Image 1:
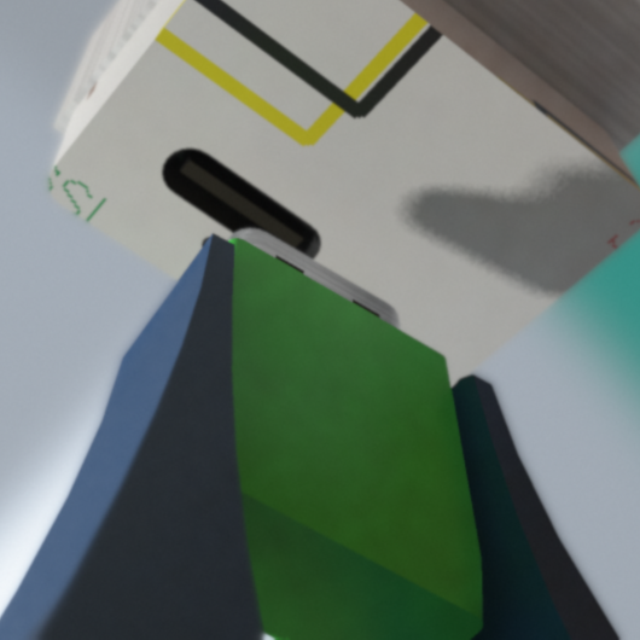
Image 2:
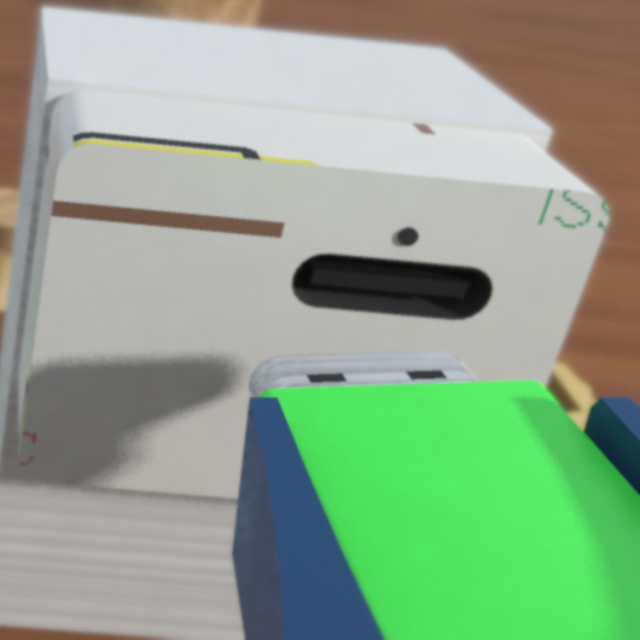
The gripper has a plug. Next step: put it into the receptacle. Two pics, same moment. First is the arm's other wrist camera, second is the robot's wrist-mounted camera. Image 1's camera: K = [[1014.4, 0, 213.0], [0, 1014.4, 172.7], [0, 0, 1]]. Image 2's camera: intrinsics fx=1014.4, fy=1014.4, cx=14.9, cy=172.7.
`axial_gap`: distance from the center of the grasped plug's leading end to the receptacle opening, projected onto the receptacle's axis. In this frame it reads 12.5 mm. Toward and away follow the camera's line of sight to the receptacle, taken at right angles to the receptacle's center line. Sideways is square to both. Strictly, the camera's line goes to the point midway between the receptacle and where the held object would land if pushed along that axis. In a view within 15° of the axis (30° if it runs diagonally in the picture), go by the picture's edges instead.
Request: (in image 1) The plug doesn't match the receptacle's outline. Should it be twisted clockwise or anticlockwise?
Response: clockwise

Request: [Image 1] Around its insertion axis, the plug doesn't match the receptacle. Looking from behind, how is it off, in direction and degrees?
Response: Counter-clockwise by 6°

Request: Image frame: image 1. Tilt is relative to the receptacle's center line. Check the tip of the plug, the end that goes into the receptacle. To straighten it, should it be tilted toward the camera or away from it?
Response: Toward the camera

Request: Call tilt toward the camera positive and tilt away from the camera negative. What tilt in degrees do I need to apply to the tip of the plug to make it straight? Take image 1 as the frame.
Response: +2°

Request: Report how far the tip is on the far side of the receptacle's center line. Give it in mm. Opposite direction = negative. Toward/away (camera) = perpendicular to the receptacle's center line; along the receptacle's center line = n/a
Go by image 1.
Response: 1.8

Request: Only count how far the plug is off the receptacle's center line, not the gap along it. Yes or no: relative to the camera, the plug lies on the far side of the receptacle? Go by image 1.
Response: Yes

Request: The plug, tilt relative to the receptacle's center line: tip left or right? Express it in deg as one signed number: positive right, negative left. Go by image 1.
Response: 2
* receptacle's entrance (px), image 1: (242, 209)
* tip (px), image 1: (311, 287)
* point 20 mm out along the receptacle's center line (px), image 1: (236, 316)
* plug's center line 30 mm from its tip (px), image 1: (308, 503)
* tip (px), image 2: (356, 377)
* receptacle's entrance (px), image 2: (392, 287)
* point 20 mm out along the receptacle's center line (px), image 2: (471, 404)
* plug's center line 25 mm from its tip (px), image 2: (482, 585)
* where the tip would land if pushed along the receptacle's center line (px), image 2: (319, 308)
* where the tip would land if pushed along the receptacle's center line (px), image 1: (308, 223)
